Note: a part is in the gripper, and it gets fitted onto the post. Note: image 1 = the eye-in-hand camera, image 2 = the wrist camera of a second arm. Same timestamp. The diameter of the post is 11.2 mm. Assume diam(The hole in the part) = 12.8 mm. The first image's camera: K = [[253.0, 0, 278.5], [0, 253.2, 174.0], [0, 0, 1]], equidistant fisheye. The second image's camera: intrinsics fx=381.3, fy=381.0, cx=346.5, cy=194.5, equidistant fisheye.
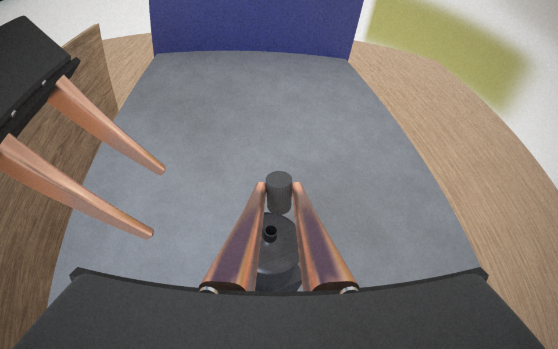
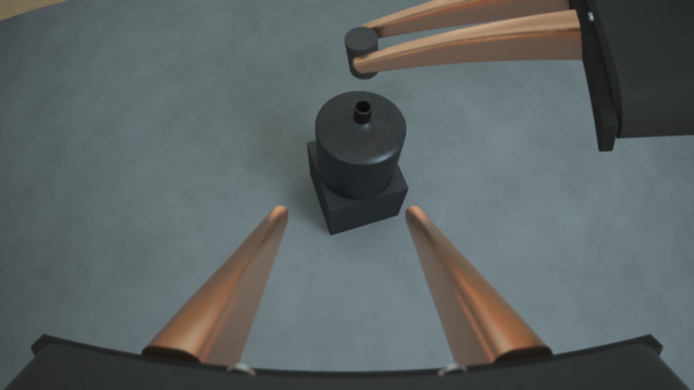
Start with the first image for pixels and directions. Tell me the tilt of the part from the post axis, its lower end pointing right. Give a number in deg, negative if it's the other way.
8
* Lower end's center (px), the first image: [279, 206]
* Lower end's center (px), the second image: [364, 67]
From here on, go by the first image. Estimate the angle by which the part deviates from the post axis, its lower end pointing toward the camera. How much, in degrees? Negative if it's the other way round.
7
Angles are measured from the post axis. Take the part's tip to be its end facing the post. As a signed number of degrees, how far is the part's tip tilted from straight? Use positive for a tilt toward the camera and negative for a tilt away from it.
+7°
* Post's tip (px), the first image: [271, 230]
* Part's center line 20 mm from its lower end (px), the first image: [278, 184]
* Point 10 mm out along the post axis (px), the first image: [272, 223]
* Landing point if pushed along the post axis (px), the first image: [274, 228]
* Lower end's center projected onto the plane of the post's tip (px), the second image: [361, 102]
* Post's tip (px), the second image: [363, 106]
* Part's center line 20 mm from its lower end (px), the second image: [361, 44]
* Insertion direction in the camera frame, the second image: [-0.04, 0.43, 0.90]
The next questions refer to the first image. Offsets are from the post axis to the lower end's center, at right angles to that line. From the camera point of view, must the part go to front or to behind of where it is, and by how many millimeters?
To front, 2.1 mm
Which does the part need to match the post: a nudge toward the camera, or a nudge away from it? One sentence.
It needs a nudge toward the camera.
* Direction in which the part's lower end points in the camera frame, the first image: [0.01, 0.77, 0.64]
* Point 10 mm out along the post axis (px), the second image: [364, 96]
